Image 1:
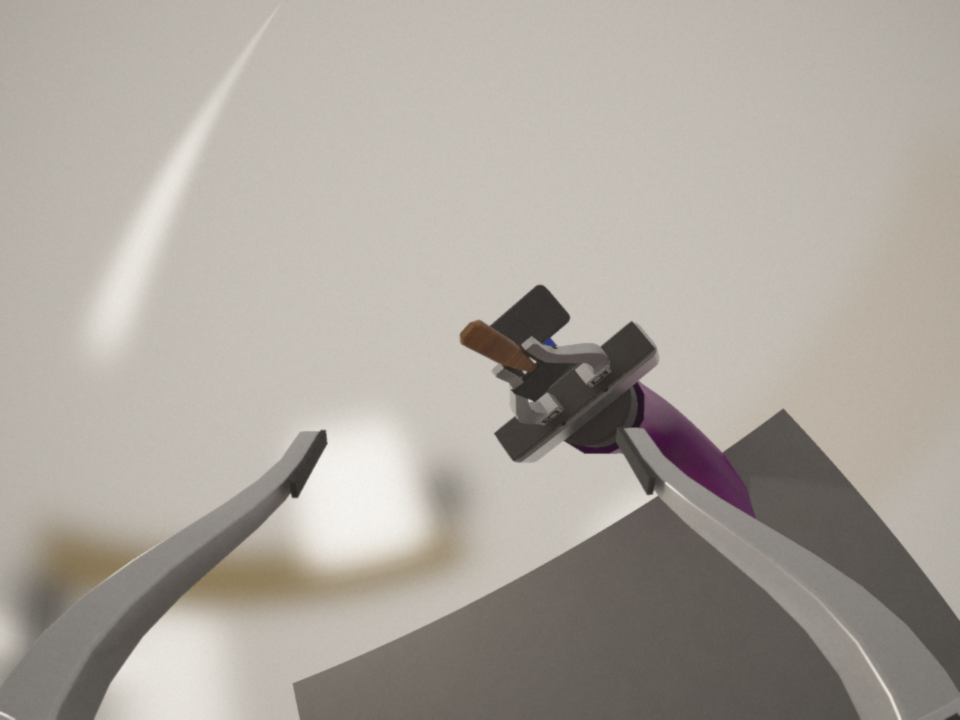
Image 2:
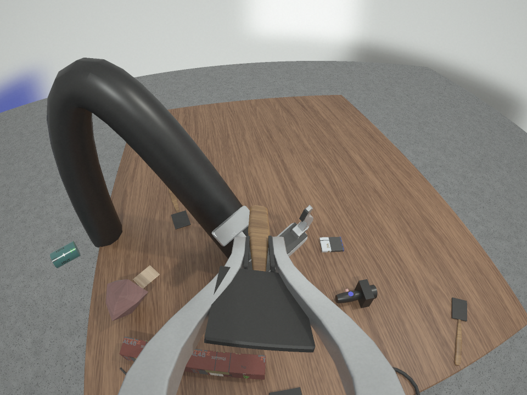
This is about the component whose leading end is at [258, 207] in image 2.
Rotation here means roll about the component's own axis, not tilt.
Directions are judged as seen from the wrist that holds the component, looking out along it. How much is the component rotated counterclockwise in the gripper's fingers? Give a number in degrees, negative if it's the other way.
-8.3
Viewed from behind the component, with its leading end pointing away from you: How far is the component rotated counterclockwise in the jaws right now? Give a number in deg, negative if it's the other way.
-8.3
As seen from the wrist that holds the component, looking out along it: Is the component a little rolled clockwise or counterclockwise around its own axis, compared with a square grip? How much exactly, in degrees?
Clockwise, 8.3°
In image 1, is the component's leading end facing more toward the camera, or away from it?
Toward
